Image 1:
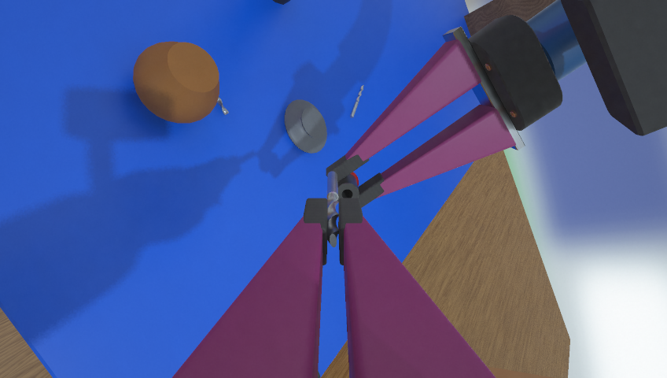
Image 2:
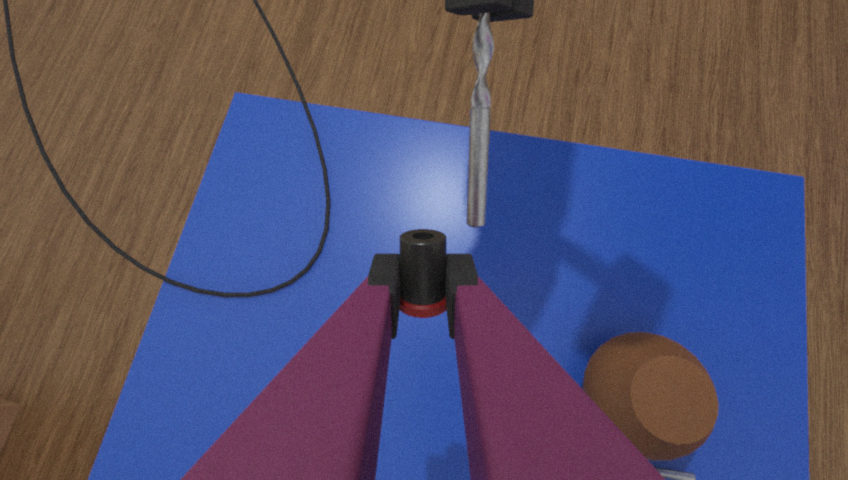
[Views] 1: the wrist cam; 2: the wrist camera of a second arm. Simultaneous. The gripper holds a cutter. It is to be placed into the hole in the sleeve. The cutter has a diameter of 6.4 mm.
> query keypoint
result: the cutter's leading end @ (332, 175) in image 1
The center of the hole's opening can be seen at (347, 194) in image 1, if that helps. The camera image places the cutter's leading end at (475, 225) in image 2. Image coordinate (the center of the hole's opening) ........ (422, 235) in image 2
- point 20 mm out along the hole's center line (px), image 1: (348, 206)
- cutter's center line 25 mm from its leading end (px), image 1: (332, 189)
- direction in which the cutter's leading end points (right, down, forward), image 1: [0.00, -0.34, 0.94]
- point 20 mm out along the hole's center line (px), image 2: (422, 178)
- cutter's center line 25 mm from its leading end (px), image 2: (478, 150)
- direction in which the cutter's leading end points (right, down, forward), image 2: [0.00, 0.94, 0.33]
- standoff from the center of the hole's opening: 4 mm
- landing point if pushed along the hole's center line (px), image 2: (475, 236)
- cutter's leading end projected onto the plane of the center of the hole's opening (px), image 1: (332, 173)
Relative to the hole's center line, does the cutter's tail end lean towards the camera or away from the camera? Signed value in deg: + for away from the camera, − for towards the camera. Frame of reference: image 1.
0
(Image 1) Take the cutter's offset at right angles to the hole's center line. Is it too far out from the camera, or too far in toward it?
Too far in toward the camera, 15 mm.
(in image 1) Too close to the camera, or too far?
Too close.
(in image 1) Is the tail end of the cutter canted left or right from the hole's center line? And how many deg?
0 deg
